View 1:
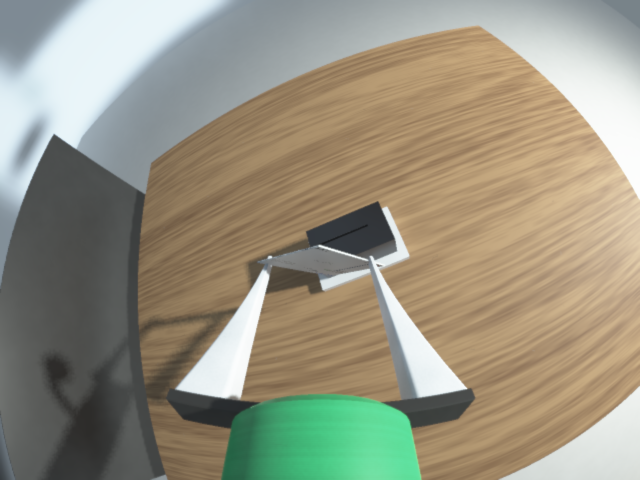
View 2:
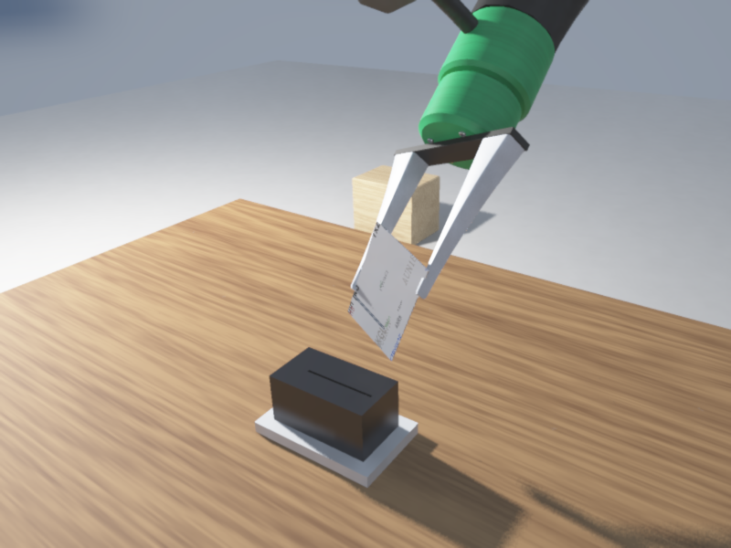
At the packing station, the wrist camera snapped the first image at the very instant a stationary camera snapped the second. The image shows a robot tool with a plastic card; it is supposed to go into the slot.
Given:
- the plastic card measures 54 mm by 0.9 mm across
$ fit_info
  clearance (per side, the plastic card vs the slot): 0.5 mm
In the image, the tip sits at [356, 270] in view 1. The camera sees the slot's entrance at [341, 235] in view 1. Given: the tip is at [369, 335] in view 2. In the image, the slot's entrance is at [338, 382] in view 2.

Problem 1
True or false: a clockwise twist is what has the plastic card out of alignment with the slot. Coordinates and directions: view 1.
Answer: True
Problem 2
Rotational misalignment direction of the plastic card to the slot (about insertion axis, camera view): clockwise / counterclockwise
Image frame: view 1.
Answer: clockwise
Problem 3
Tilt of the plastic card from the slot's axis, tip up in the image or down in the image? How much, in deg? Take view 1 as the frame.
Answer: up, 5°
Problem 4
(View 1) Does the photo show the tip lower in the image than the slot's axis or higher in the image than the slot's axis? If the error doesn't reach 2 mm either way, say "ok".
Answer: lower
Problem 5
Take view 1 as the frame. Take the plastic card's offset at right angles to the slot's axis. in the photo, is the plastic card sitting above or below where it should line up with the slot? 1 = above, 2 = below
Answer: 2
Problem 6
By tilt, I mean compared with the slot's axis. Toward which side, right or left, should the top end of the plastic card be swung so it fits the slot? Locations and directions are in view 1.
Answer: right
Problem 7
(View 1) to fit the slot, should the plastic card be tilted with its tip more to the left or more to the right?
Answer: left
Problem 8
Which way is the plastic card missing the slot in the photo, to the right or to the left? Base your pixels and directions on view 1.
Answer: It's missing it to the right.
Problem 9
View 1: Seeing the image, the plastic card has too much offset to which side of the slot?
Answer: The right
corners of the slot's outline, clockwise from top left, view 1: [316, 245], [366, 224], [367, 226], [316, 246]
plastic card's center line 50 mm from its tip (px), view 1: [320, 263]
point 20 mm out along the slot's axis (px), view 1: [336, 228]
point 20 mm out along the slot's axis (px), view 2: [337, 358]
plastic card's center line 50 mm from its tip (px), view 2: [387, 285]
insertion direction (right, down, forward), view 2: [0.03, 0.90, 0.44]
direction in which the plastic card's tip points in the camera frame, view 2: [-0.24, 0.75, 0.61]
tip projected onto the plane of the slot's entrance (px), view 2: [369, 352]
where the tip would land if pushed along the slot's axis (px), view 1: [359, 274]
